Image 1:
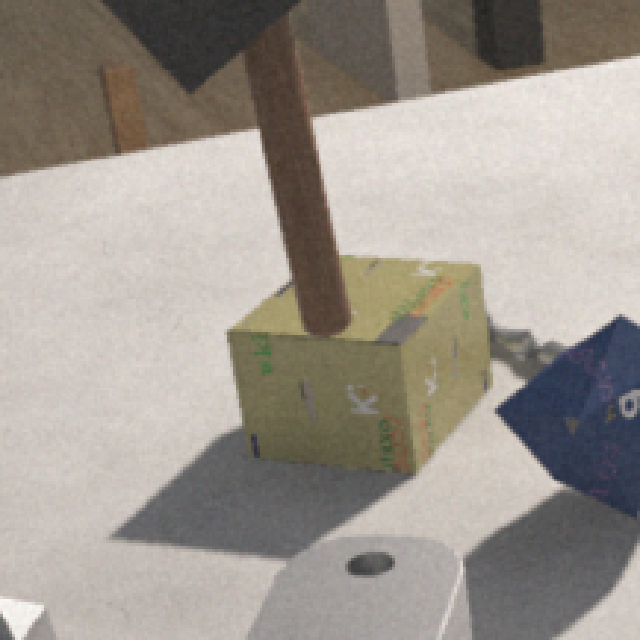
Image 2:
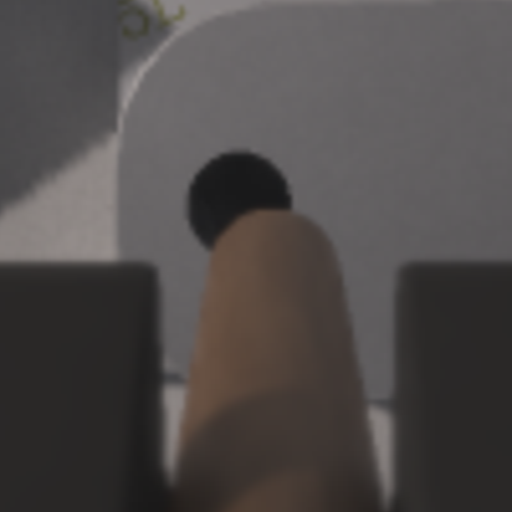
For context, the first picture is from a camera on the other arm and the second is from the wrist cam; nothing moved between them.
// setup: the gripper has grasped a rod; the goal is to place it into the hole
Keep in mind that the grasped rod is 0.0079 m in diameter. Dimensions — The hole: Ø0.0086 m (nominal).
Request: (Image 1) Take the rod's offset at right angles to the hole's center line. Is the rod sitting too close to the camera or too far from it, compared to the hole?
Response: Too close
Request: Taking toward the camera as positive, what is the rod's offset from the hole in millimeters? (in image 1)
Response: 3.2 mm
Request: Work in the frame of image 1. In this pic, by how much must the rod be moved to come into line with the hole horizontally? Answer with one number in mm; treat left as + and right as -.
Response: -0.9 mm
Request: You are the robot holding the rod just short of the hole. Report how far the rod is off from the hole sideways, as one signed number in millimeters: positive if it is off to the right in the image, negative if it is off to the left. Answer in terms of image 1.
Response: -0.9 mm
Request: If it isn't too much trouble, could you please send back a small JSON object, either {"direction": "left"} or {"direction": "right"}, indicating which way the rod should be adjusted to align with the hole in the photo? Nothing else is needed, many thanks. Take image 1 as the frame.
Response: {"direction": "right"}
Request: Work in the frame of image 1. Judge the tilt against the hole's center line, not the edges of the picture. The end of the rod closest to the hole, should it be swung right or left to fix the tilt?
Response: It should be swung left.
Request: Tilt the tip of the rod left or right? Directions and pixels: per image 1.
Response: Left
